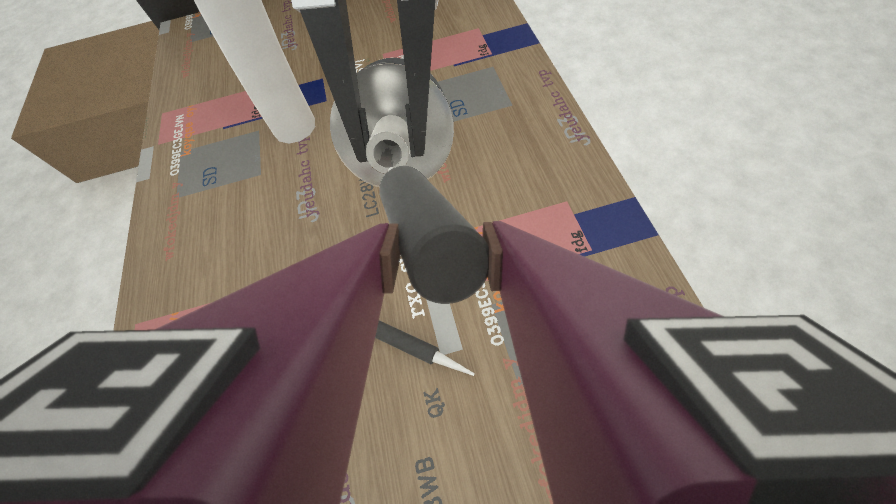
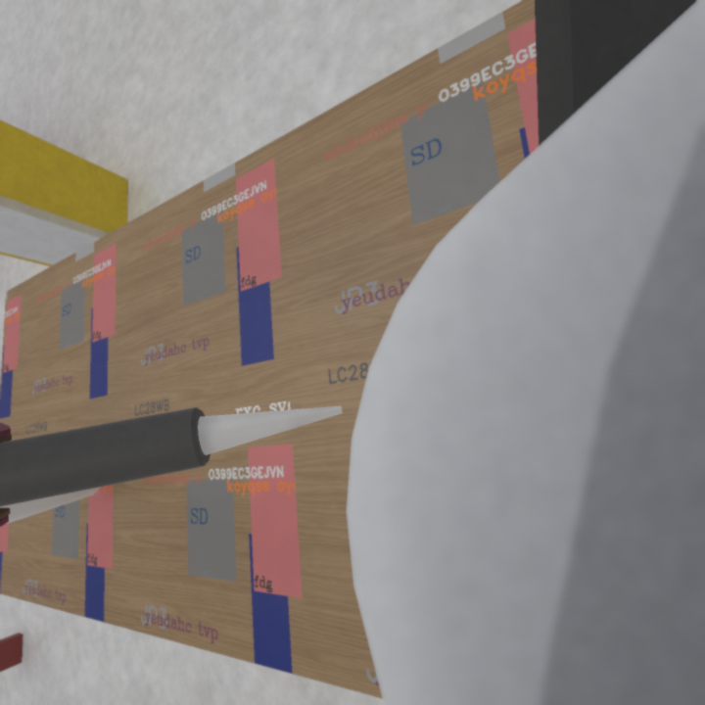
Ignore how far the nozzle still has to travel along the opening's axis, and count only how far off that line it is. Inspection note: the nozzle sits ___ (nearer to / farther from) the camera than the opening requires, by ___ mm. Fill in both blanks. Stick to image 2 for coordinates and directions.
Farther from, 5.3 mm
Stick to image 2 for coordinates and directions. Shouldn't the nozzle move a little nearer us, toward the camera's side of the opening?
Yes
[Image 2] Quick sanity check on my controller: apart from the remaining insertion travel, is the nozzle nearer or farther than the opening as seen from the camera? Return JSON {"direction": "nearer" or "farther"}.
{"direction": "farther"}
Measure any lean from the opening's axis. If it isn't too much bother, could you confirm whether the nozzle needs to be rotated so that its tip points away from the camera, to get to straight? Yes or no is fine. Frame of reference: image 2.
No
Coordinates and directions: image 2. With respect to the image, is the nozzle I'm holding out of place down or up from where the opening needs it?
down
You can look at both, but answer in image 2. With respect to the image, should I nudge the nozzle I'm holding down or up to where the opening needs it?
up
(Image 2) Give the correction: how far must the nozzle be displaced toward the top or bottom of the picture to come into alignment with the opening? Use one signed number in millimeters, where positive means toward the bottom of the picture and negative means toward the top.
-0.8 mm
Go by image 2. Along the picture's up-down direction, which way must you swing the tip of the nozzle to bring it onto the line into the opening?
Downward
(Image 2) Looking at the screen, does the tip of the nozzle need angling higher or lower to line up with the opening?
Lower
